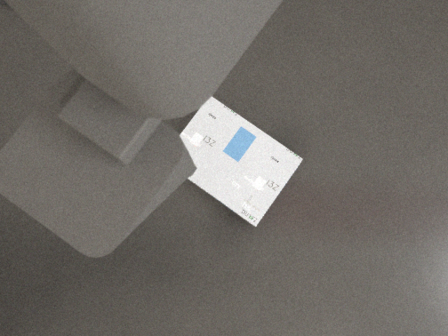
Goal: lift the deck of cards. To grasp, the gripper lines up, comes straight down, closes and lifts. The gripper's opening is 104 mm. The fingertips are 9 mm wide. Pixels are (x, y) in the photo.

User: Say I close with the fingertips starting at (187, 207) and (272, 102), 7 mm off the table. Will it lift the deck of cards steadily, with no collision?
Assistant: Yes
